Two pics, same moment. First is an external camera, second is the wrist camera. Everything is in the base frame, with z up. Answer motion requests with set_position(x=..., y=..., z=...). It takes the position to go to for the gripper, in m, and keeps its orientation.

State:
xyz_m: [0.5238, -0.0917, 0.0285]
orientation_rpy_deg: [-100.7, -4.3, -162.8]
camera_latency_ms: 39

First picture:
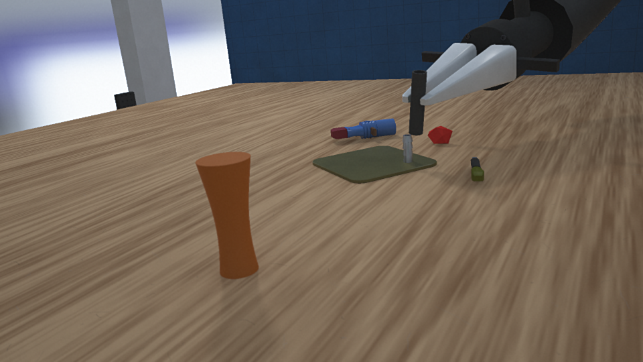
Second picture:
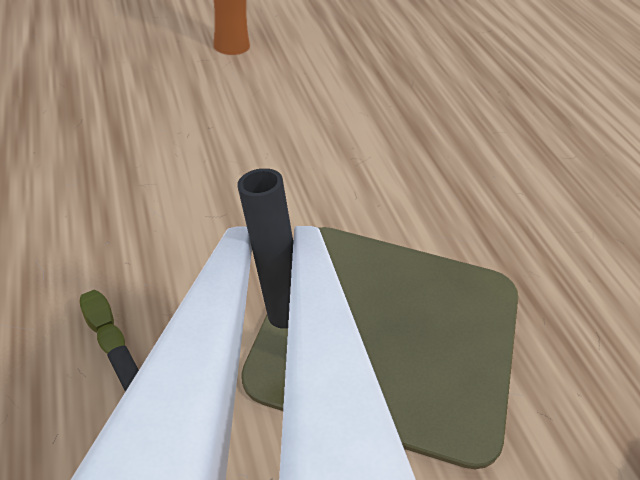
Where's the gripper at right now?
[0.5238, -0.0917, 0.0285]
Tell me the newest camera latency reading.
39 ms
